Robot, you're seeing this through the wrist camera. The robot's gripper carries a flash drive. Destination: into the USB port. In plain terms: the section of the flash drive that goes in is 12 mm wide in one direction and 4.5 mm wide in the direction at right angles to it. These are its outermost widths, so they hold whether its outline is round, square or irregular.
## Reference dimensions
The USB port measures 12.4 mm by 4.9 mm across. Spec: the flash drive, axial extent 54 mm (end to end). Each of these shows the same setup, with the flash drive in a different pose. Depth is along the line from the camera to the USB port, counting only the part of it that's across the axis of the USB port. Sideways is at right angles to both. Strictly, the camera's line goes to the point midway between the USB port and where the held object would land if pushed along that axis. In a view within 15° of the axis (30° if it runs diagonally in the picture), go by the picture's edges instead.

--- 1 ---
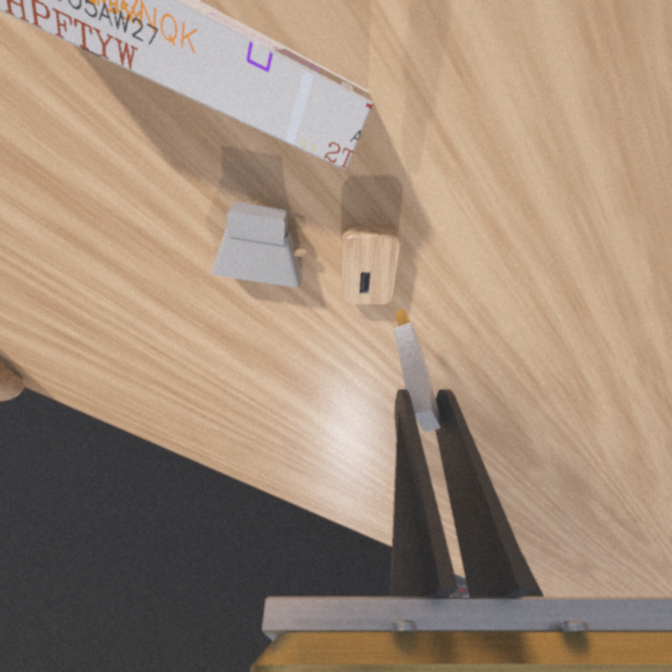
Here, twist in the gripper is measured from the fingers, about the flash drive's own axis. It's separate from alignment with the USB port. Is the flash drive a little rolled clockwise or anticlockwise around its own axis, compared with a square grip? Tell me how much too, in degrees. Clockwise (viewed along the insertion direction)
26° anticlockwise

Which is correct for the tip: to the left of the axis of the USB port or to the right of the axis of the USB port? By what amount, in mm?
15.7 mm right

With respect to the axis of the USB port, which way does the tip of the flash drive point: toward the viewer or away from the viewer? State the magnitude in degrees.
1° toward

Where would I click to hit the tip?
[403, 319]

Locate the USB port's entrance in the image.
[364, 283]

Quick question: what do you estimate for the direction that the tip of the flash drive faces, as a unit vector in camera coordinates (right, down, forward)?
[0.00, -0.68, 0.73]

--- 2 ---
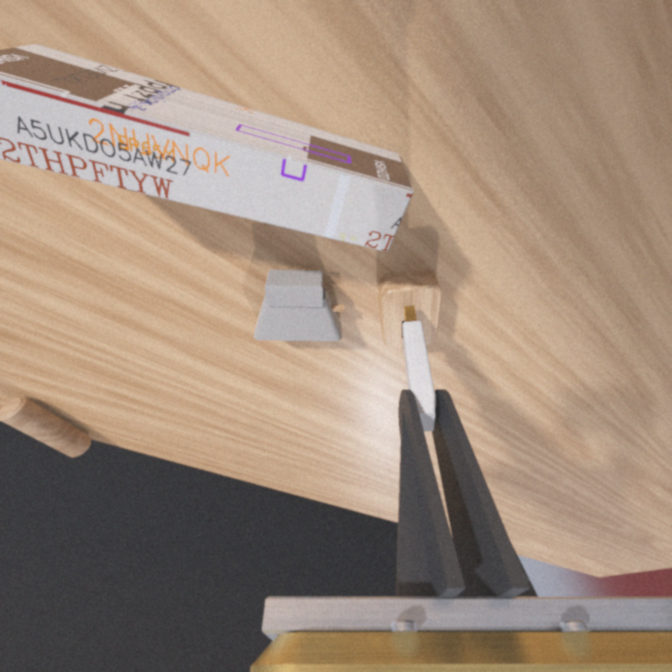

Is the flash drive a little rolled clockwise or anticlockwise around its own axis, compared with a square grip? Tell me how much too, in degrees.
9° anticlockwise

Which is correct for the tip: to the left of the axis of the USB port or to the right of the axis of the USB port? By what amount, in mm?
2.5 mm right

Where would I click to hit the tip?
[409, 315]

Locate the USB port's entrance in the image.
[406, 329]

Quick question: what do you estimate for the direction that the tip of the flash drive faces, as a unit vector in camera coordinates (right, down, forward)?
[0.05, -0.72, 0.69]

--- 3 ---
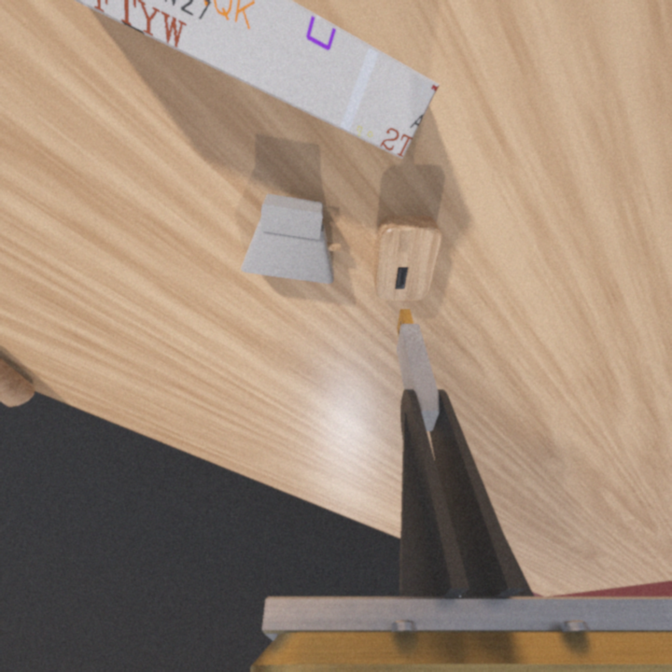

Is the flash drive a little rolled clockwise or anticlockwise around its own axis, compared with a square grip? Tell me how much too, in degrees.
0°

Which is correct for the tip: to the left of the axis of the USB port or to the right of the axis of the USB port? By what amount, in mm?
3.6 mm left

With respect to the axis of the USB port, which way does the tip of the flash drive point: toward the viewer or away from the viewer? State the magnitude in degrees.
0°

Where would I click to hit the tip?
[403, 319]

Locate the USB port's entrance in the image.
[401, 278]

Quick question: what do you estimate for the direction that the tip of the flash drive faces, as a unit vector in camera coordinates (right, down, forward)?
[0.00, -0.68, 0.73]

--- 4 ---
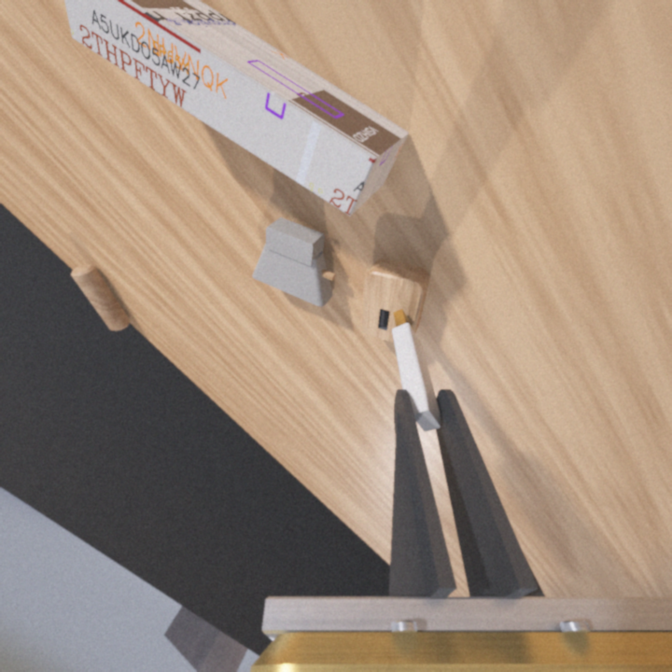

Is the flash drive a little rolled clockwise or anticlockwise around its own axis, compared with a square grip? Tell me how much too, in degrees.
31° anticlockwise

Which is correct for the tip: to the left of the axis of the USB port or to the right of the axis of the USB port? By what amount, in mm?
7.7 mm right

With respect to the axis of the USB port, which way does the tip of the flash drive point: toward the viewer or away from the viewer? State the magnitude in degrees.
7° away

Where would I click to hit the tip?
[402, 319]

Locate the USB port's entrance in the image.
[383, 319]

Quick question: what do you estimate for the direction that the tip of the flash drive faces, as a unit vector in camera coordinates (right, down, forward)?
[0.00, -0.68, 0.73]

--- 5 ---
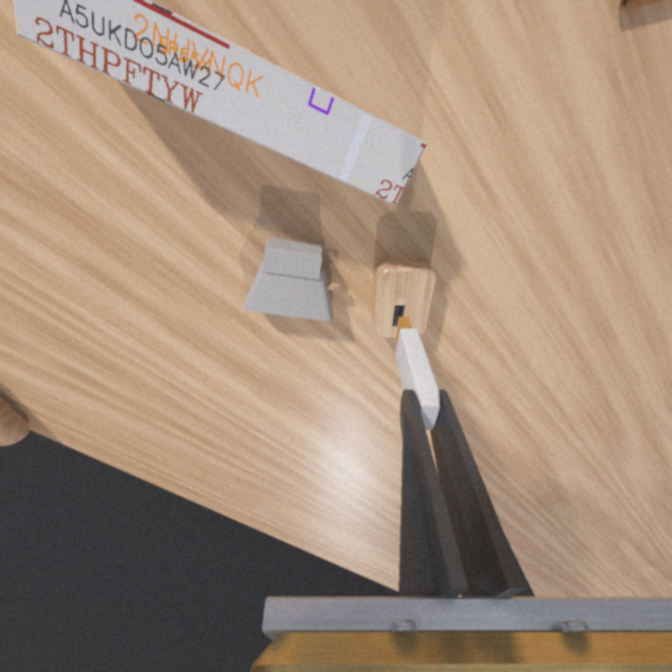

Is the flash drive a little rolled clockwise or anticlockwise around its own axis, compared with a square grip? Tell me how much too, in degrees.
2° clockwise

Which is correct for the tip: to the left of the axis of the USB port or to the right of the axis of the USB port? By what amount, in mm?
0.0 mm

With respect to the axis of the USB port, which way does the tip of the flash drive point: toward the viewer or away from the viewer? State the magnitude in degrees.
0°

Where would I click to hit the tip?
[401, 327]

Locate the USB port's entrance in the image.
[398, 316]

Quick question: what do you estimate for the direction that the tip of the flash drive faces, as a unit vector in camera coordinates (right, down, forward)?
[0.00, -0.59, 0.81]

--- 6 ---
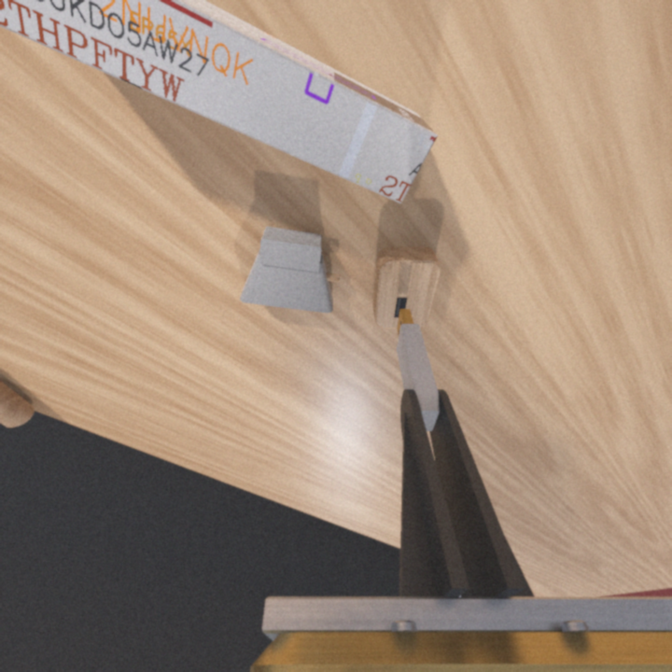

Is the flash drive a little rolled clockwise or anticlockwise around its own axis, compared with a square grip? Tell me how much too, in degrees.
0°

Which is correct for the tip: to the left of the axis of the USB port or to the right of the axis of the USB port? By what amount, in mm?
0.0 mm

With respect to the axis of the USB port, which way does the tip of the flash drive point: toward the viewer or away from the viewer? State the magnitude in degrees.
0°

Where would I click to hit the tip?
[403, 319]

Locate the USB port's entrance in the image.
[400, 307]

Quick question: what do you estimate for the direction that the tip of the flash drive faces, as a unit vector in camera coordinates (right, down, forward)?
[0.00, -0.68, 0.73]

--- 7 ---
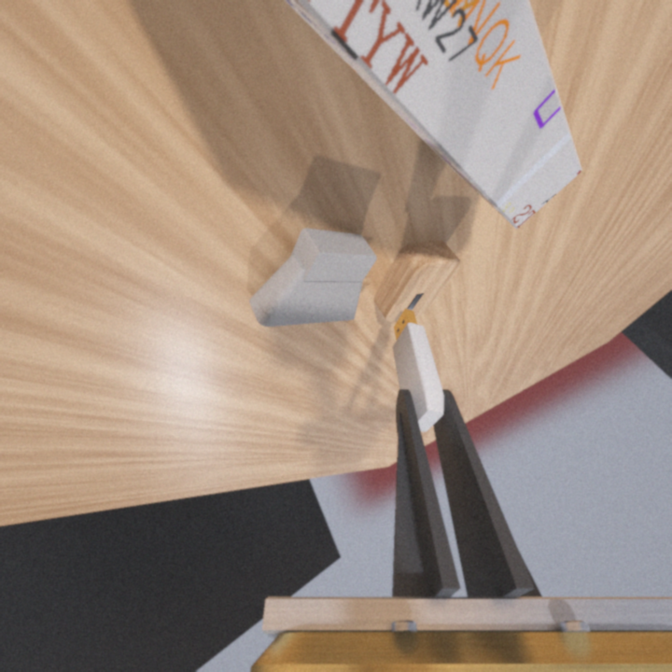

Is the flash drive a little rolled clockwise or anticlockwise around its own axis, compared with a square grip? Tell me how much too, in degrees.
19° clockwise

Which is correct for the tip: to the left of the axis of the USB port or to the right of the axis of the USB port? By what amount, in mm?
8.2 mm left

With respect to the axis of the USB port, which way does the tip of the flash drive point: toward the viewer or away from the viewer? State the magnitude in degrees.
28° away

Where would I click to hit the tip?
[403, 319]

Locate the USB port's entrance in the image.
[414, 302]

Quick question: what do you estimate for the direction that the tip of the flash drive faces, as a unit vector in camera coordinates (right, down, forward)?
[0.00, -0.68, 0.73]
